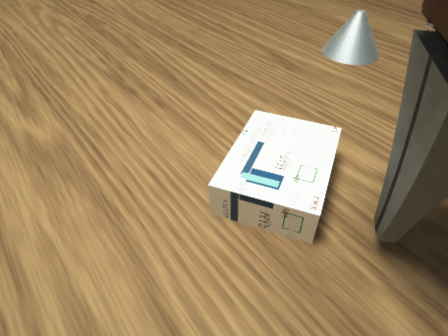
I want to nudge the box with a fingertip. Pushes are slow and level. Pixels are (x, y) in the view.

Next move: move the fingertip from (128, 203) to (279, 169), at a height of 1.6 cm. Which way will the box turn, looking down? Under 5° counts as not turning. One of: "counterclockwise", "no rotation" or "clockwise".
counterclockwise
